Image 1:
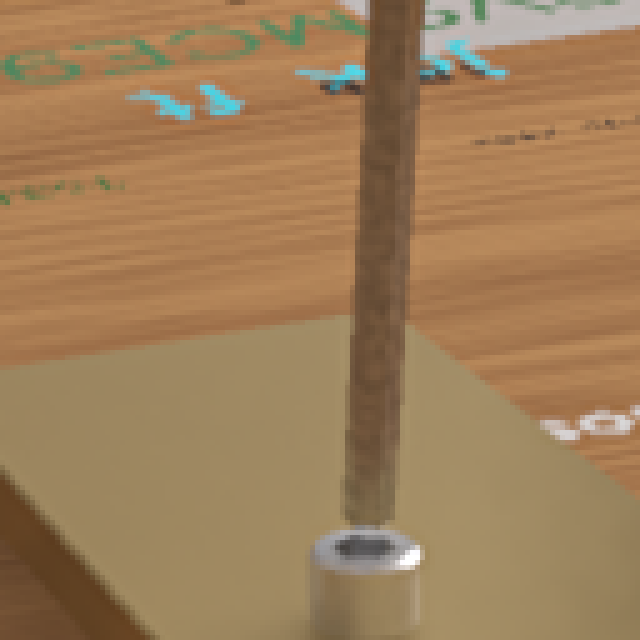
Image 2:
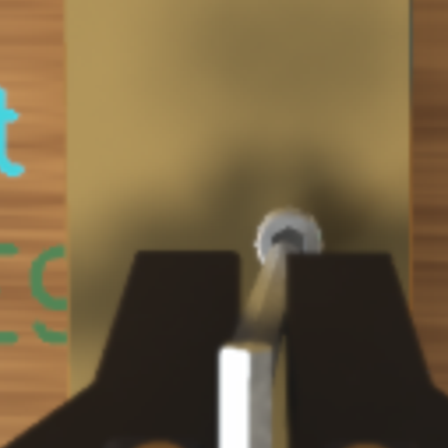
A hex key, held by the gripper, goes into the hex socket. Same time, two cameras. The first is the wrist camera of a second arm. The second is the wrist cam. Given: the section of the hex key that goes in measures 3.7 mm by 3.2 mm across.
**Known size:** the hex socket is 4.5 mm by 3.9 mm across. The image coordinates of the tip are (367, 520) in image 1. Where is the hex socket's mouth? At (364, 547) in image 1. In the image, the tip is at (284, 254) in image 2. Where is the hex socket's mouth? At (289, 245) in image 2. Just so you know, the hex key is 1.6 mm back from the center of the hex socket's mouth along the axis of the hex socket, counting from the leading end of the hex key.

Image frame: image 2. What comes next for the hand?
Swing the hex key's back end 2 deg toward the bottom of the picture, pivoting on its tip. Shift the hex key 0.6 mm to the right and 0.9 mm toward the top of the picture. Then guide it straight in.
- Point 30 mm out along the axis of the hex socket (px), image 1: (367, 129)
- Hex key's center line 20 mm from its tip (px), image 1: (383, 247)
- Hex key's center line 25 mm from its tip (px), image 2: (274, 286)
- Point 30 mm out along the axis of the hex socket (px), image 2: (289, 294)
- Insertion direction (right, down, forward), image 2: [0.05, -0.05, 1.00]
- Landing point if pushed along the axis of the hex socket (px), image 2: (284, 252)
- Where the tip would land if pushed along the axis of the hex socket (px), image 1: (367, 541)
